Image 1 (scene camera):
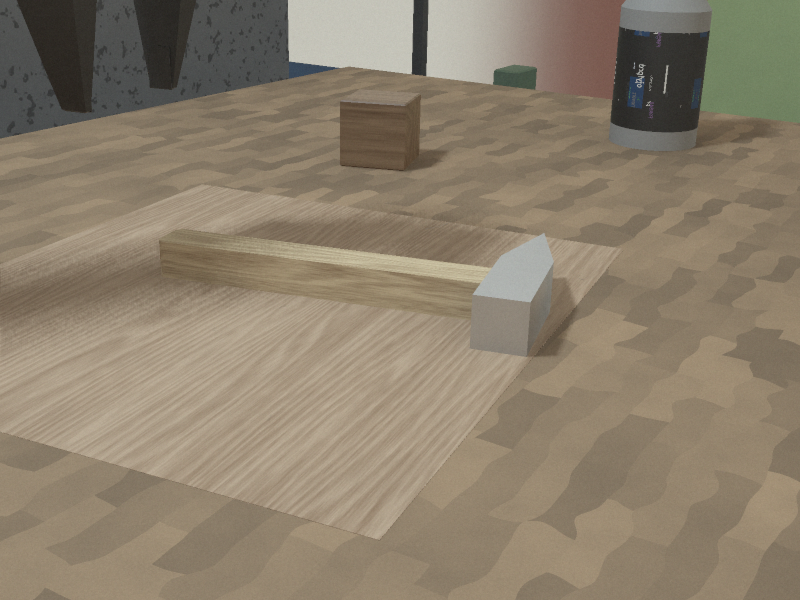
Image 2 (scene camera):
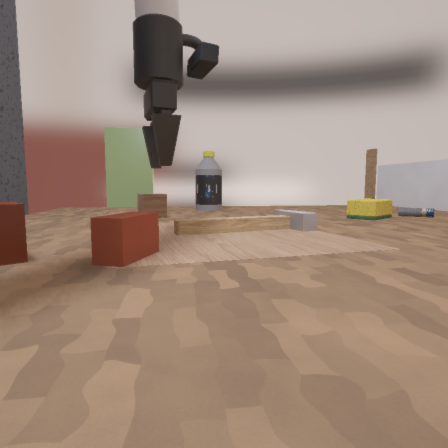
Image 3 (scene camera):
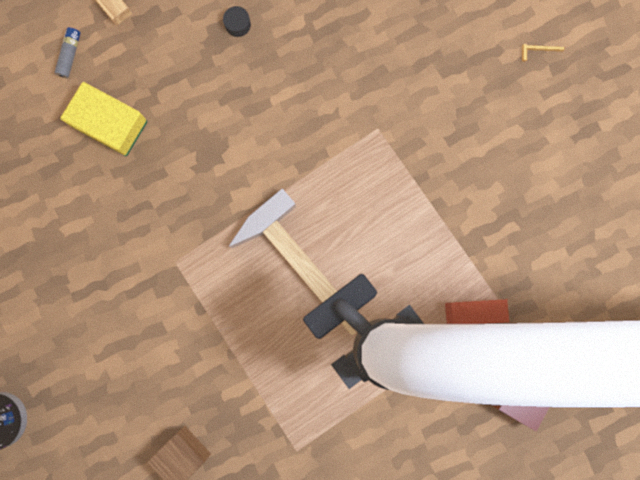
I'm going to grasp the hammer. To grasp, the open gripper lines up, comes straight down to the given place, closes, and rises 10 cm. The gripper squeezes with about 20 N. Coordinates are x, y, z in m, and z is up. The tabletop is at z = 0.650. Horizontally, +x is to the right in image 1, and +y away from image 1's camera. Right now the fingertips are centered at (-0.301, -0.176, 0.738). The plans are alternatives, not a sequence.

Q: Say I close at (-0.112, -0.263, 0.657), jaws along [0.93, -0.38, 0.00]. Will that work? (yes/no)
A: yes

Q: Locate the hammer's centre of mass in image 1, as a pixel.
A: (497, 292)

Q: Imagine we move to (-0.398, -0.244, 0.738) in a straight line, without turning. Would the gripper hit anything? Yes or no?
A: No
